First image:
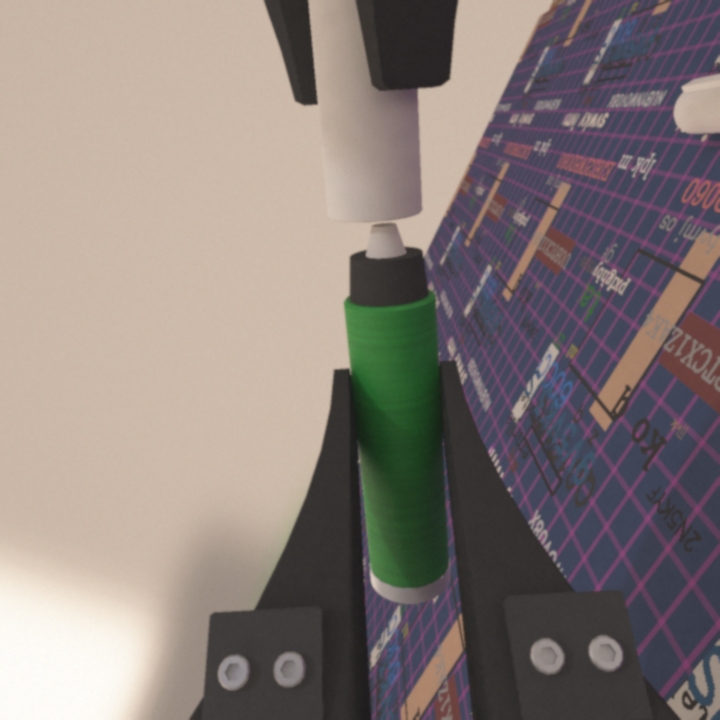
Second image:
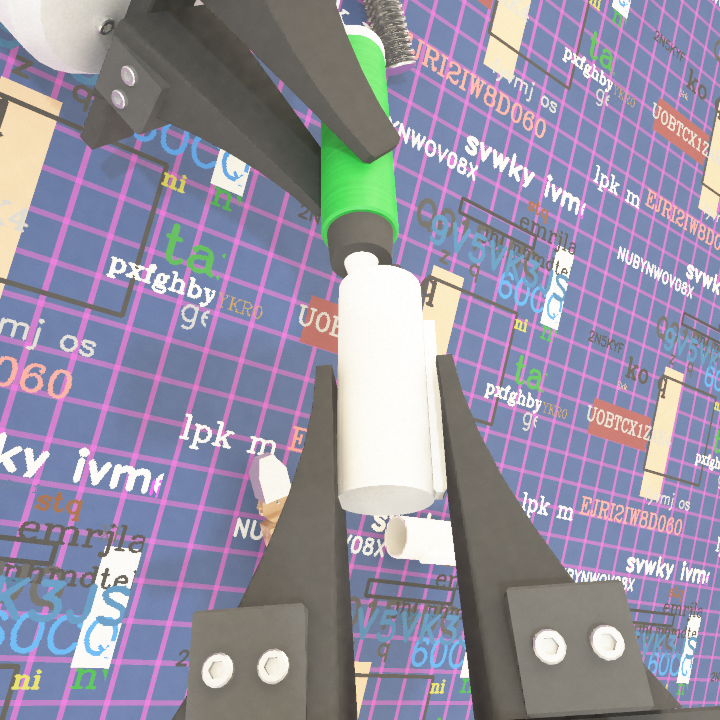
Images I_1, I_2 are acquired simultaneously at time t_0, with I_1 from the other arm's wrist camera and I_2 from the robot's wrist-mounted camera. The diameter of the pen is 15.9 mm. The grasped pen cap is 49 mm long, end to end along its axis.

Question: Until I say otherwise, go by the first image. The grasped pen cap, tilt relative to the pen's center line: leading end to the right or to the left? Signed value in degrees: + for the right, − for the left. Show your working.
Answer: Leading end at (375, 214)
20 mm back along its center line: (368, 105)
If it were straight, that would be at (366, 105)
The difference has a component of 1.8 px to the right
At about 5.38 px/mm, that's 1.8 / 5.38 = 0.3 mm
Its back end leans asin(0.3 / 20) = 1° that way, so its leading end points to the left
Answer: -1
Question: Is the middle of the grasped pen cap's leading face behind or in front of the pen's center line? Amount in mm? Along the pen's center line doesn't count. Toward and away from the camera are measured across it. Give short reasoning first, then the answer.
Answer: The first image: leading end at (375, 214), pen at (383, 224)
The second image: leading end at (379, 289), pen at (362, 282)
Let g be the gap along the axis, d the offset away from the first image's camera, and s the offset to the right in the first image
s ≈ -1.5 mm
In the first image it looks 2.2 mm out along the axis: 0.99 g + 0.15 d = 2.2
In the second image it looks 3.9 mm across the axis (right is positive): 0.81 d - 0.58 s = 3.9
Solving: g = 1.7 mm, d = 3.7 mm
Answer: behind, 3.7 mm
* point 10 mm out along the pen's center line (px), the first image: (379, 171)
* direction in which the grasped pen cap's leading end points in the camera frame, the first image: [0.07, 0.93, 0.37]
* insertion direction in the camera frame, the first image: [0.09, 0.93, 0.35]
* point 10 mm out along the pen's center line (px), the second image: (363, 318)
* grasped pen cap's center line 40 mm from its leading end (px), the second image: (383, 454)
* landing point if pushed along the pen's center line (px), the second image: (379, 284)
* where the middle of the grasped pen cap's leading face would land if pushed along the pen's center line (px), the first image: (375, 222)
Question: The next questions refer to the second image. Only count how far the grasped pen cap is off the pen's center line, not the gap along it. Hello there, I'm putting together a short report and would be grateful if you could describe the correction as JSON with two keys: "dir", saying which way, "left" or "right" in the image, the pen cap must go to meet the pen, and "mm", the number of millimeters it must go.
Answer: {"dir": "left", "mm": 3.9}
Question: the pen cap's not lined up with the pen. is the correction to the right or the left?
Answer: to the left
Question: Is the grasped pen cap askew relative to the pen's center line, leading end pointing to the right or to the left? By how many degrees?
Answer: right, 2°
